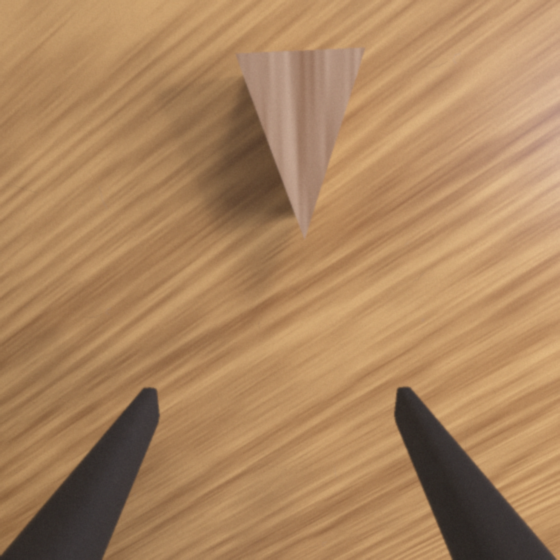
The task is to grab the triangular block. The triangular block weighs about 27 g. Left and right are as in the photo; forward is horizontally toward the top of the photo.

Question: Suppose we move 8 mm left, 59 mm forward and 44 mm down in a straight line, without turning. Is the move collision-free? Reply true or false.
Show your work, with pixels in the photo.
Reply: Path of the gripper's tip: [277, 402] to [253, 183]
Height above the table: 74 mm to 30 mm
Nothing is in the way.
Answer: true
